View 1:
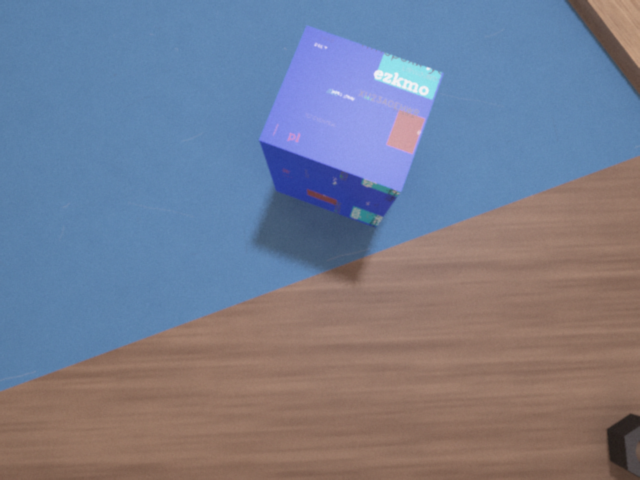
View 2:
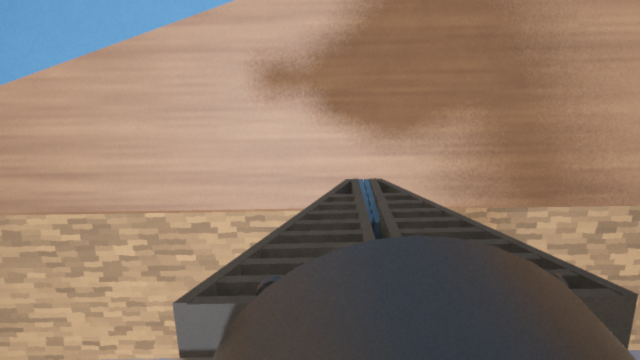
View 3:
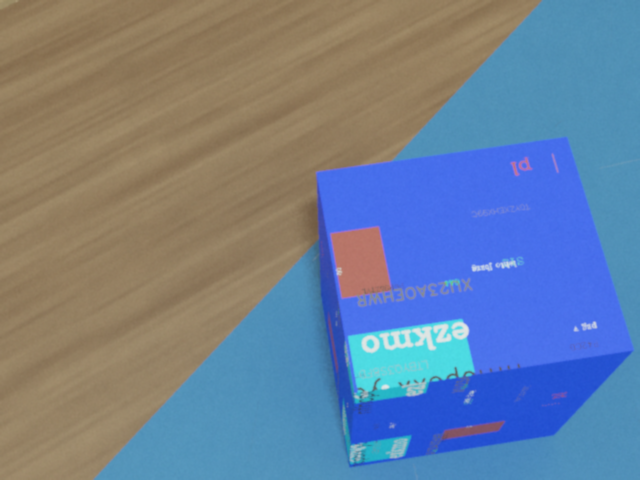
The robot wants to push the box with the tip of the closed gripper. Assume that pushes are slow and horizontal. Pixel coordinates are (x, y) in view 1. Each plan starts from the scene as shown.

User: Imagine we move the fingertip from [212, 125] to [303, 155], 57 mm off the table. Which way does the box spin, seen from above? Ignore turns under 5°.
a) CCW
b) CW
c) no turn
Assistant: a

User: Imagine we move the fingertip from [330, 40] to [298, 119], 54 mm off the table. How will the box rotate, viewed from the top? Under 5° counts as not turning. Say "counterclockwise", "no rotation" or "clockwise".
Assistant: counterclockwise
